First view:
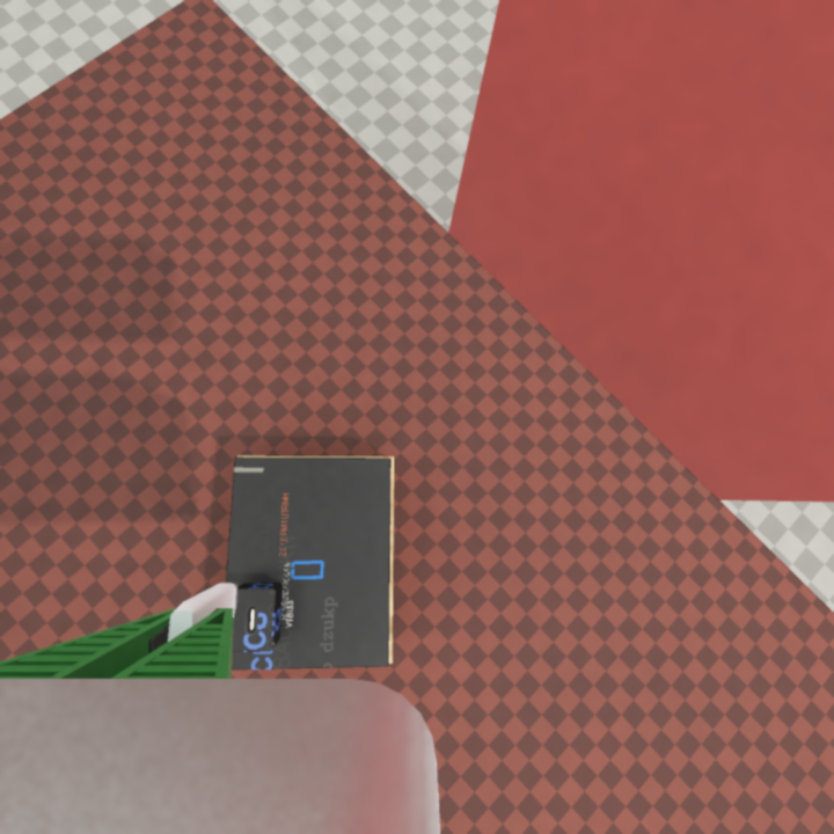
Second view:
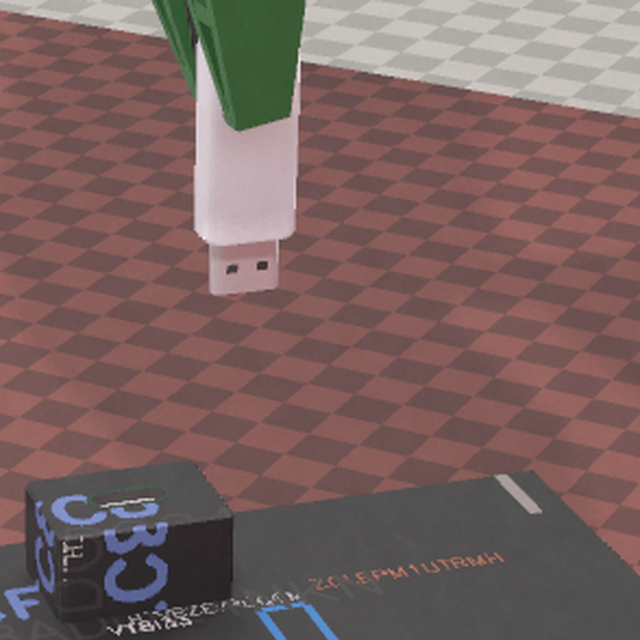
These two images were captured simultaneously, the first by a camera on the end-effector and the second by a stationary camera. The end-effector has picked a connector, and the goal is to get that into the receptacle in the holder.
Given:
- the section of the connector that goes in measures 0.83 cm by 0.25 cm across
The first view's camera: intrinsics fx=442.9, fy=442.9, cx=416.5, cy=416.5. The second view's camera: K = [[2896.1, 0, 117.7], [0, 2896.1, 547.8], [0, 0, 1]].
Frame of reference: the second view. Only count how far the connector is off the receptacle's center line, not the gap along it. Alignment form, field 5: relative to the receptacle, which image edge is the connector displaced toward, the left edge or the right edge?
Right edge
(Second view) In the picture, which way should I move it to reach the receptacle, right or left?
left
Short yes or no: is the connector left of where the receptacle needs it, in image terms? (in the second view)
No
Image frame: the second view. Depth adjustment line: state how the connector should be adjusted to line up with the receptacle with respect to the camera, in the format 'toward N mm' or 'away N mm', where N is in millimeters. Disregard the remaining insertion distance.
toward 3 mm
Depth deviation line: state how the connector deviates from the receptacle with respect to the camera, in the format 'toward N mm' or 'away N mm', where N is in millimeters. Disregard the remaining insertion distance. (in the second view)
away 3 mm
